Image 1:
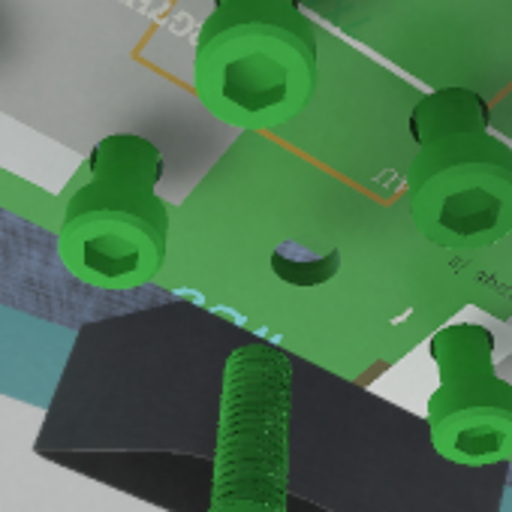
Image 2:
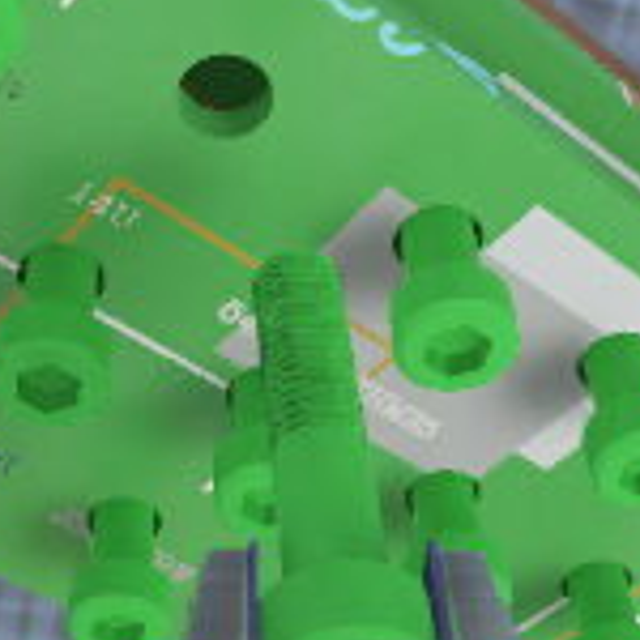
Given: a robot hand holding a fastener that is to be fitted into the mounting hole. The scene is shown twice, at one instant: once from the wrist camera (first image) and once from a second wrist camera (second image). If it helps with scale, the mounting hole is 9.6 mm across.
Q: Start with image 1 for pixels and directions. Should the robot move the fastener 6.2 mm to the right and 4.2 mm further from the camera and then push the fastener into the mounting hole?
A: Not yet. Swing the fastener's back end 3 degrees to the right, pivoting on its tip. Then make that move, and guide it straight in.
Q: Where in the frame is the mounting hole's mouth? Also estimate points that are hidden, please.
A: (305, 261)
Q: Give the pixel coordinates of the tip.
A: (258, 365)
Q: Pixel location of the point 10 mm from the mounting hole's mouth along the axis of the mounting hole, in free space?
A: (307, 313)
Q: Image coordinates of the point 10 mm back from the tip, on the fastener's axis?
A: (253, 433)
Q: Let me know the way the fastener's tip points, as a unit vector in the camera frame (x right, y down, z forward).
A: [0.09, -0.66, 0.75]
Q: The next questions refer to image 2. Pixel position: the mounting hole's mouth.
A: (224, 97)
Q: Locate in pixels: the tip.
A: (295, 281)
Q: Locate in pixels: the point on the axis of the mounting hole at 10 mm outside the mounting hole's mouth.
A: (225, 157)
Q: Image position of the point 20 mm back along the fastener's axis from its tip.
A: (318, 444)
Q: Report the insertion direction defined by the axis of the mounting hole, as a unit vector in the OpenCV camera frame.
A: [0.00, -0.71, 0.70]
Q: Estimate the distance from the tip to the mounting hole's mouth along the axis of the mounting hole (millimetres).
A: 22.8
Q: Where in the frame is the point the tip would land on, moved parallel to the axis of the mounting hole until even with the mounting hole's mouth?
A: (286, 134)
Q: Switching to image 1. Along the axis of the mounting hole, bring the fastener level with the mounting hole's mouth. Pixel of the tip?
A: (259, 239)
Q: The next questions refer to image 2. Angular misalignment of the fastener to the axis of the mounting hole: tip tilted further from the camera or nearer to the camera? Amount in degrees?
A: 0 degrees
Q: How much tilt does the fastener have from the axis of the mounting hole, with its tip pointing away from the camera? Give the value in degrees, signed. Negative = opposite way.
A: 0
